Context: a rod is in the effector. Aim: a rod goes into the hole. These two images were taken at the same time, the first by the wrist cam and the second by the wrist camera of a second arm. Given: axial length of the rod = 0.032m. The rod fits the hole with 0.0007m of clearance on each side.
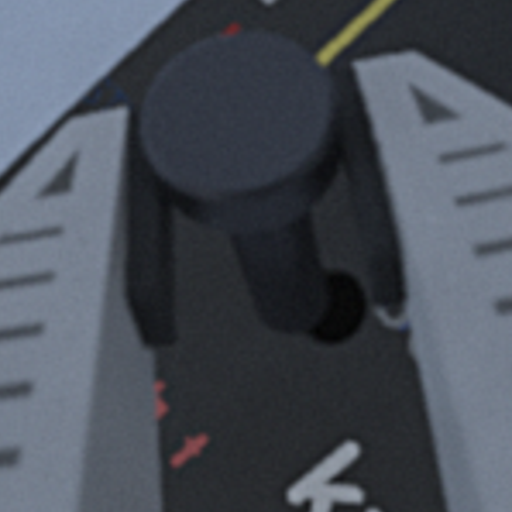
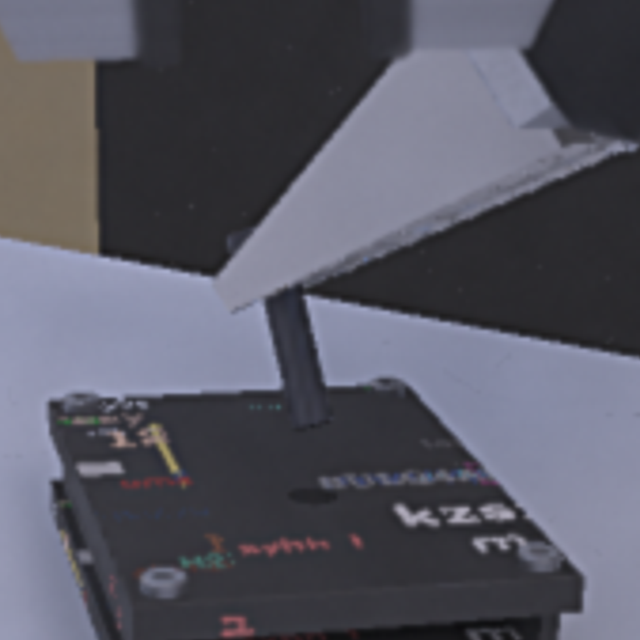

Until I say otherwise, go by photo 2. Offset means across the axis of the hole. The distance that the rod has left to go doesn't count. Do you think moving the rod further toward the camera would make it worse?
Yes
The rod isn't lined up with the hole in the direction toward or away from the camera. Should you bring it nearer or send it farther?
Farther
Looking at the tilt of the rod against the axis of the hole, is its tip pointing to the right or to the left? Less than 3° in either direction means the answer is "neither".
Right
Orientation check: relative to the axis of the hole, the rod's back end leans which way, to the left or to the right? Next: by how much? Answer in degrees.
Left, 14.6°
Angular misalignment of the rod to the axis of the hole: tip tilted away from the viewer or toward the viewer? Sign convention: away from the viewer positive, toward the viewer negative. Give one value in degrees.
-14.2
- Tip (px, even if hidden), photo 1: (291, 302)
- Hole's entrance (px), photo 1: (328, 306)
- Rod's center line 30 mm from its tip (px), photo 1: (241, 121)
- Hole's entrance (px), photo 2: (313, 496)
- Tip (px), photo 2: (313, 426)
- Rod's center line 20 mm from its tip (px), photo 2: (284, 299)
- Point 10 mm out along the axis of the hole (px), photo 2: (314, 436)
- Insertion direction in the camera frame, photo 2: [-0.02, 0.89, 0.45]
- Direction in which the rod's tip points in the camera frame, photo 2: [0.23, 0.95, 0.21]
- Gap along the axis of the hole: 12 mm
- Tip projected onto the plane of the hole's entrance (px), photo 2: (311, 498)
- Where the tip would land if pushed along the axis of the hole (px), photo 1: (318, 309)
